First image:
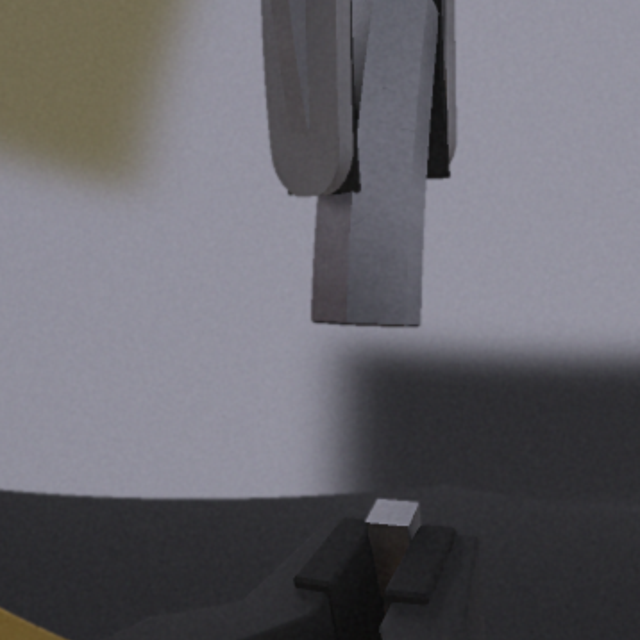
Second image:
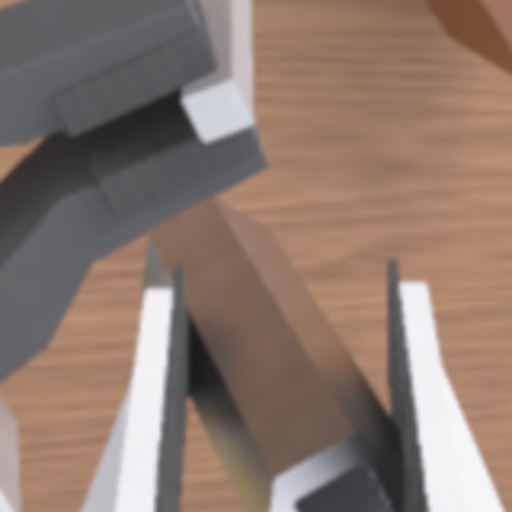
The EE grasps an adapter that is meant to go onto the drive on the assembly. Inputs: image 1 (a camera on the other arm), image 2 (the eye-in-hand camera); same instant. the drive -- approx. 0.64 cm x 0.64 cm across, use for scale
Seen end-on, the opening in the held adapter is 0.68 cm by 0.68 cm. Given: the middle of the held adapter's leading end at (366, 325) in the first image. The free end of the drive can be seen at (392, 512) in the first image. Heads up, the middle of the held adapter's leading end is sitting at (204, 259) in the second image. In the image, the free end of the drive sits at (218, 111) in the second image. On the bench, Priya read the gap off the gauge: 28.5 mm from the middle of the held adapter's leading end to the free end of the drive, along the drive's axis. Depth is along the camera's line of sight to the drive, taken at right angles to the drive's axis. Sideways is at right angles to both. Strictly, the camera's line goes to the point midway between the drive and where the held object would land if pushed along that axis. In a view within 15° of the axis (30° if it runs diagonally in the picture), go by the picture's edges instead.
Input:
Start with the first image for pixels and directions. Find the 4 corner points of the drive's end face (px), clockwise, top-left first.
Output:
(377, 498), (419, 502), (408, 526), (364, 522)
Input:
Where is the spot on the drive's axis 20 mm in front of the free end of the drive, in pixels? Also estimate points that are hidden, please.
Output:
(376, 384)
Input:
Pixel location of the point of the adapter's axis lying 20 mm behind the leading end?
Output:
(374, 167)
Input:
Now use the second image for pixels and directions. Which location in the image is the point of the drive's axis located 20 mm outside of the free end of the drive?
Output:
(217, 207)
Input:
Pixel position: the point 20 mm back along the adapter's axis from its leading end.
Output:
(261, 361)
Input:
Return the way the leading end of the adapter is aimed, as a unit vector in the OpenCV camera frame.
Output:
[-0.31, -0.33, 0.89]
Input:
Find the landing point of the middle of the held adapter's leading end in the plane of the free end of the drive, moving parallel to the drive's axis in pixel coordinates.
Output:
(206, 116)
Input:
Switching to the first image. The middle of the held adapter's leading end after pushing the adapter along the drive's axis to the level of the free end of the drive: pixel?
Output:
(390, 517)
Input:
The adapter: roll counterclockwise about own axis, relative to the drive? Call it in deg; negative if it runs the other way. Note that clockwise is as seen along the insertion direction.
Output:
0
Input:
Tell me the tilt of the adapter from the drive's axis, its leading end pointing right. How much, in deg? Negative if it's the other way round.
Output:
-6
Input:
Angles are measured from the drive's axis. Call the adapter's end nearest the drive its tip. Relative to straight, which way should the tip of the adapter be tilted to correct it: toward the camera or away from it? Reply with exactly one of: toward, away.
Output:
away
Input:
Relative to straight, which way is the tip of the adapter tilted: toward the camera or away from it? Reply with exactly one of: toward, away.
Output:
toward
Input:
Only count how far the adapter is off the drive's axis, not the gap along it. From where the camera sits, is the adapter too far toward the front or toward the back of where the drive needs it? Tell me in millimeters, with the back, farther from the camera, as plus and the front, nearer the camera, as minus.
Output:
-1.4 mm
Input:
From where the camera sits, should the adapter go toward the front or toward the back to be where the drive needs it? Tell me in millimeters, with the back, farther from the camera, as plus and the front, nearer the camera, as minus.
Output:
+1.4 mm
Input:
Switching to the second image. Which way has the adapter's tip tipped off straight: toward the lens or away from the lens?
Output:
Away from the lens, by 7°.
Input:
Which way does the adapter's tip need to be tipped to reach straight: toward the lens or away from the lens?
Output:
Toward the lens, by 7°.
